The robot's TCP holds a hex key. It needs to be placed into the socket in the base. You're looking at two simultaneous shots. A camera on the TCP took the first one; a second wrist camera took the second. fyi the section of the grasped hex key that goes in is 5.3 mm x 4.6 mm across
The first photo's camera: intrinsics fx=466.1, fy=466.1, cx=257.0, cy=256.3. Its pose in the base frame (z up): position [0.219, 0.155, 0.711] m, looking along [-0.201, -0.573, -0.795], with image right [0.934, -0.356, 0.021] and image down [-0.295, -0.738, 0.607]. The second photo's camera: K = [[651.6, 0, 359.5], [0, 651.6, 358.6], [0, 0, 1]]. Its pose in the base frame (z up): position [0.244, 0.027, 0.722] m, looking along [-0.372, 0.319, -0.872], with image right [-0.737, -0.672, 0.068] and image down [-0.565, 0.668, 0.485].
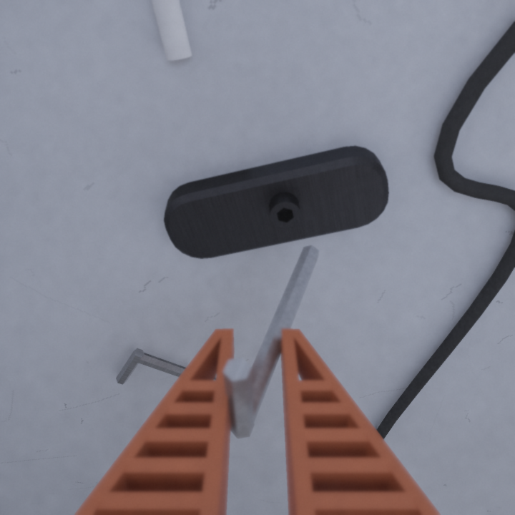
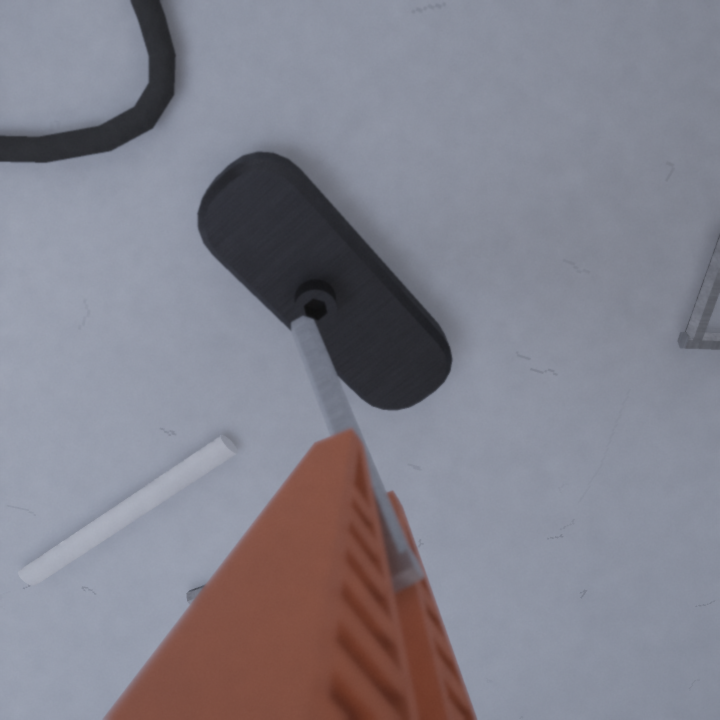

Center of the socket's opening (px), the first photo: [285, 215]
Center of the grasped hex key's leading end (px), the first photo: [311, 251]
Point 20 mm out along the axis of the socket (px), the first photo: [290, 252]
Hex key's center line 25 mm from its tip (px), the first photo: [285, 313]
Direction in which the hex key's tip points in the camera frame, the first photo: [0.34, -0.65, 0.68]
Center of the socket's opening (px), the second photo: [315, 309]
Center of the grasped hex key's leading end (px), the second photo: [301, 324]
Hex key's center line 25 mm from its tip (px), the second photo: [338, 415]
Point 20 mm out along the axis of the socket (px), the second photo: [316, 349]
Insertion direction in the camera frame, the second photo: [-0.07, -0.48, 0.87]
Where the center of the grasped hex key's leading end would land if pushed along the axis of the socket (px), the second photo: [302, 287]
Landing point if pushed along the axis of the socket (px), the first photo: [304, 215]
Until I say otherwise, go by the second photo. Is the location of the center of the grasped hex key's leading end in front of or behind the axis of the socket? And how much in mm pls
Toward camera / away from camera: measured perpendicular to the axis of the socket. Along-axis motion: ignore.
6 mm in front
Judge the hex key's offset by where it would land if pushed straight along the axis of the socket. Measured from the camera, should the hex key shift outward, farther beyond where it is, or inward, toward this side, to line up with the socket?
Outward
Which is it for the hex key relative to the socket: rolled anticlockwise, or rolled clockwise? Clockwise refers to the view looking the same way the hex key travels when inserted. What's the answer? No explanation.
Clockwise
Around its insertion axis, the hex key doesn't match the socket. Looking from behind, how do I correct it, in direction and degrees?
Counter-clockwise by 14°
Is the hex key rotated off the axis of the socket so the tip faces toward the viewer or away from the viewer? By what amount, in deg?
16° toward
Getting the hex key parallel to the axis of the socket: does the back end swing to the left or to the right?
Left
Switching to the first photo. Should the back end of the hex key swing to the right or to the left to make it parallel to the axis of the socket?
Right
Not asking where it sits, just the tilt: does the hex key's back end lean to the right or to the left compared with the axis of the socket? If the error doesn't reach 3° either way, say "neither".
Left
